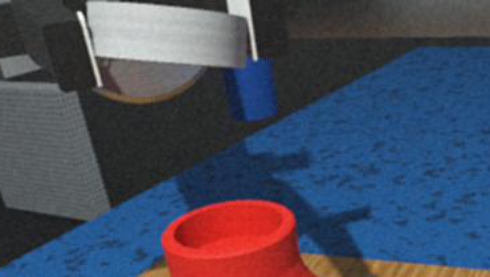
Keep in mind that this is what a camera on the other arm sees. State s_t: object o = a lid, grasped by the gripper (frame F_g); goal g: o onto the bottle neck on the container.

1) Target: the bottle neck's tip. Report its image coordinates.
[228, 225]
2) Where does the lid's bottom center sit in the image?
[169, 61]
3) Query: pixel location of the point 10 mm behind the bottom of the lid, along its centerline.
[169, 23]
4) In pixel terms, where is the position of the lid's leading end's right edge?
[245, 67]
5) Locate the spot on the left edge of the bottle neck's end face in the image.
[163, 237]
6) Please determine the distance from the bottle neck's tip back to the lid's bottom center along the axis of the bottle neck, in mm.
39.9 mm
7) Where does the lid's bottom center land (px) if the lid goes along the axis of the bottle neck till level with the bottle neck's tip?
[198, 192]
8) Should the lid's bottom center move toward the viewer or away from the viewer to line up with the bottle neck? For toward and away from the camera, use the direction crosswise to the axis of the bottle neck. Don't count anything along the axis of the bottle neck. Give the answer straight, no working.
Toward
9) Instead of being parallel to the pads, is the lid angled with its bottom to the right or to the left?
Left
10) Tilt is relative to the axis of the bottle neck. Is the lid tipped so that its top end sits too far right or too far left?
right
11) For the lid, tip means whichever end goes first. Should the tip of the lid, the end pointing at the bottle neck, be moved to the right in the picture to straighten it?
Yes
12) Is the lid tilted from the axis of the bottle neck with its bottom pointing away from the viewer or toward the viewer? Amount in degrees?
Toward, 8°
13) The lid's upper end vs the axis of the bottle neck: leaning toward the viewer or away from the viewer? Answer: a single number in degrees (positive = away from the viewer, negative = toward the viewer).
+8
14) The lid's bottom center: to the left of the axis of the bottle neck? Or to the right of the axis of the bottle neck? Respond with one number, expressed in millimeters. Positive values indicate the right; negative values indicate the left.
-6.8
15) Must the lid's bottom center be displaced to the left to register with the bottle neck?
No
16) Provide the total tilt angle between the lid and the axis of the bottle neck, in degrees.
14°
